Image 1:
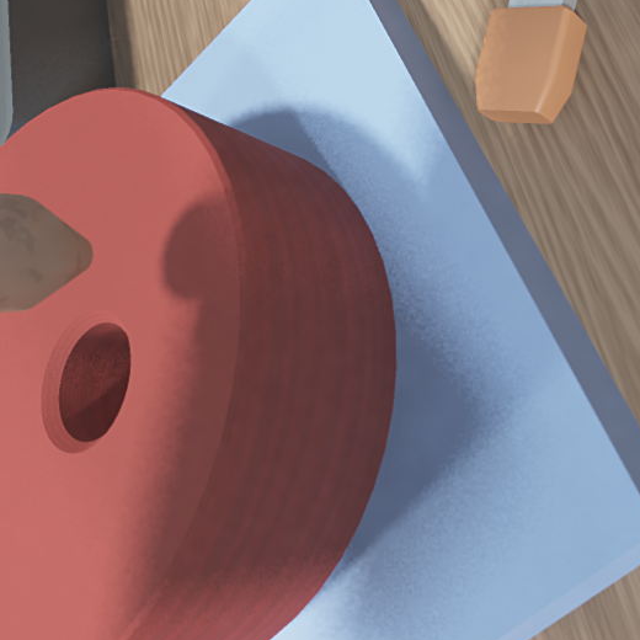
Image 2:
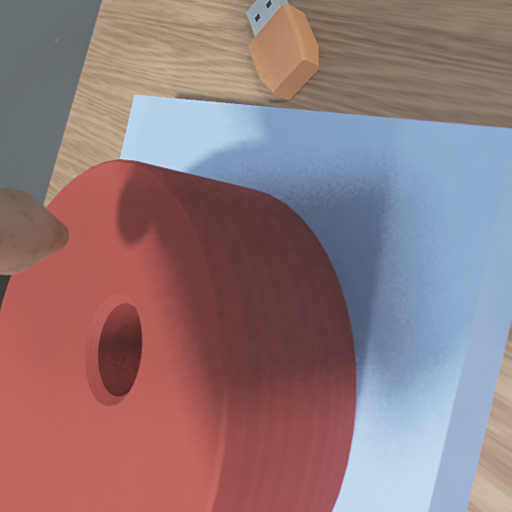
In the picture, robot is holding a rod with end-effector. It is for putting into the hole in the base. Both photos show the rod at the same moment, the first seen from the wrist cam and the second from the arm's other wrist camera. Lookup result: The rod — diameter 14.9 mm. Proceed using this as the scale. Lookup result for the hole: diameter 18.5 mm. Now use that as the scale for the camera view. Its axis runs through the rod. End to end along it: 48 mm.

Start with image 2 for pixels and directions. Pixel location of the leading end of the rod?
(59, 236)

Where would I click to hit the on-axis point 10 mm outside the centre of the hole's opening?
(58, 349)

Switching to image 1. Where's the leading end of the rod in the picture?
(79, 254)

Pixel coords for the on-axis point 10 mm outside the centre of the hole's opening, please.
(15, 372)

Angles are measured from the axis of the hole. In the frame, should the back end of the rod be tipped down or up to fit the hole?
up

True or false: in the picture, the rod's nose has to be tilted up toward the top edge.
False

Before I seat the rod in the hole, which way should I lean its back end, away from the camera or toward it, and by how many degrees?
Away from the camera, by 11 degrees.

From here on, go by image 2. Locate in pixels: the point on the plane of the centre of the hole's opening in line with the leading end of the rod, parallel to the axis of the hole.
(122, 244)

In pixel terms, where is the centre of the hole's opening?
(112, 349)

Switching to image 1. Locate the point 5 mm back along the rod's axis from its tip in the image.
(45, 253)

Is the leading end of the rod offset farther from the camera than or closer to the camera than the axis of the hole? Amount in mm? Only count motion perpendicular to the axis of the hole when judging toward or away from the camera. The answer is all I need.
11.4 mm closer

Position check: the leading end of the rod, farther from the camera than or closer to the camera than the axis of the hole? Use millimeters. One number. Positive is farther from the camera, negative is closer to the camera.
-11.4

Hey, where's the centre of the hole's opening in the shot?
(84, 380)

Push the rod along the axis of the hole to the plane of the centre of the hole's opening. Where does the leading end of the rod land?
(158, 273)

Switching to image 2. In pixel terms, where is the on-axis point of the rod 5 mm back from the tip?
(34, 234)

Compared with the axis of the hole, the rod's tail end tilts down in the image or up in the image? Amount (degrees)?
3 deg down

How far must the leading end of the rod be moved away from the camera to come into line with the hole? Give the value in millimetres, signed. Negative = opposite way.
-0.9

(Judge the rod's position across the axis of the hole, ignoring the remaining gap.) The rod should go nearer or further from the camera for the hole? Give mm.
Nearer, 0.9 mm.

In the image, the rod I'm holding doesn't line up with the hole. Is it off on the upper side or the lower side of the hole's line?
upper

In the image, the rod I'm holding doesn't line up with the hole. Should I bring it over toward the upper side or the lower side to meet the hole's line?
lower
